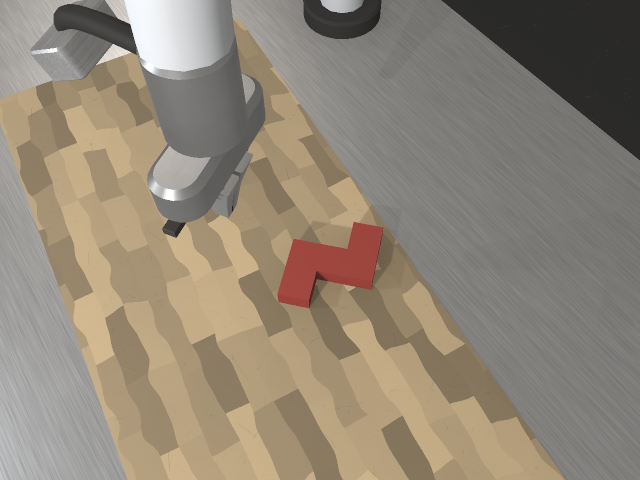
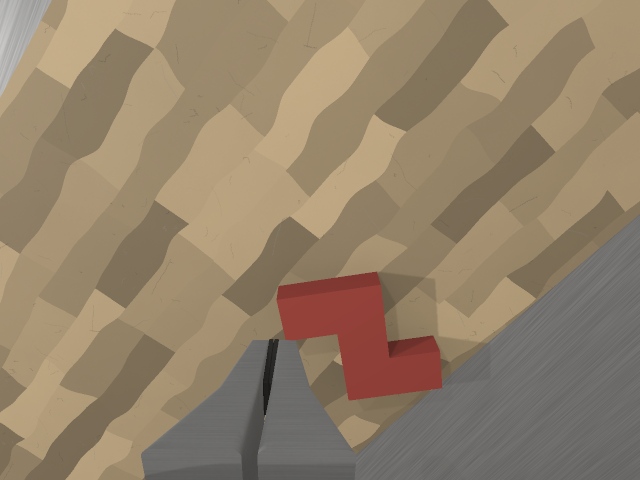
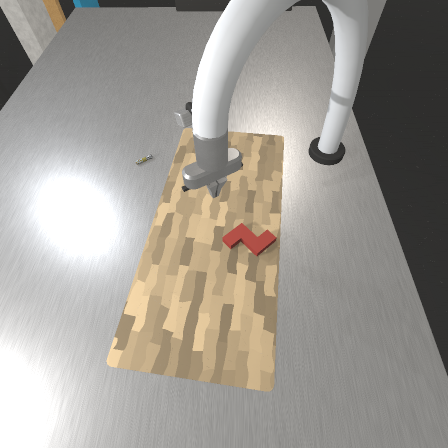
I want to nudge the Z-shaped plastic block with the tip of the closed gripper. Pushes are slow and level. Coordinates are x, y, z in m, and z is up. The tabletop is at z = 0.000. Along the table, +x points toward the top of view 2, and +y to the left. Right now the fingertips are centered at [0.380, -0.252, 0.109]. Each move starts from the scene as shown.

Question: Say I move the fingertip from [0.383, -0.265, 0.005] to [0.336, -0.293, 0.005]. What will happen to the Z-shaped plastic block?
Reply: It slides, and turns clockwise by about 10° (seen from above).

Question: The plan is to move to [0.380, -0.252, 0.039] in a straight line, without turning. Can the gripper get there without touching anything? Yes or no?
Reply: Yes

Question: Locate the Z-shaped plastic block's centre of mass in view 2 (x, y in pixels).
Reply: [362, 338]

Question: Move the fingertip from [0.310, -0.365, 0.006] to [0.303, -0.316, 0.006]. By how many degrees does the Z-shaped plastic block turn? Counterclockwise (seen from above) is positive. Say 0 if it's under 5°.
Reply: -13

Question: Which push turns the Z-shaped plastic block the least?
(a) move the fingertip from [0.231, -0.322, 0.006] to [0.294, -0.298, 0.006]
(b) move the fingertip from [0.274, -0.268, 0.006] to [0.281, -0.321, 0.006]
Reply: (a)

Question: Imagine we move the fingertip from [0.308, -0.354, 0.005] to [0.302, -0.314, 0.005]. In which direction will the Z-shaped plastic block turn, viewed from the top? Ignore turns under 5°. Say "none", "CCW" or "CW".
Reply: CW

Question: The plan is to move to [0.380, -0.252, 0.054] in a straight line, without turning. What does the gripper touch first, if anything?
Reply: Nothing

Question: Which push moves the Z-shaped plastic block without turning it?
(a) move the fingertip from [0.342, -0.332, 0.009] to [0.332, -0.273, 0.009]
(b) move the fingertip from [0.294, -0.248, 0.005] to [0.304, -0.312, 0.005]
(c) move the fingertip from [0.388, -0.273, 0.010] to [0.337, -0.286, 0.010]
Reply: (c)
